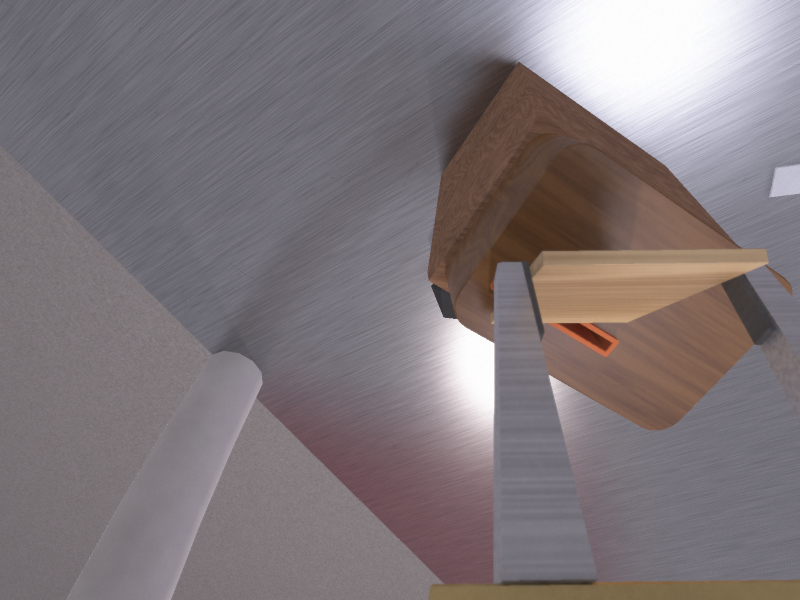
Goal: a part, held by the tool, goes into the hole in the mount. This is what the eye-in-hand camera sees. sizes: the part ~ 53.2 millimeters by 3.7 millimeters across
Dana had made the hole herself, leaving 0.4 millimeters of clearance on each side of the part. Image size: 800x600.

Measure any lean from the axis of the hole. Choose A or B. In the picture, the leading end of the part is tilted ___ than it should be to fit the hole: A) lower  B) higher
A
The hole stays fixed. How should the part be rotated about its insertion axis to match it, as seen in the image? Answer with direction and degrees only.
clockwise 32 degrees
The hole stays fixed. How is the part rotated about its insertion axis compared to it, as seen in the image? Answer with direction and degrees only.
counterclockwise 32 degrees
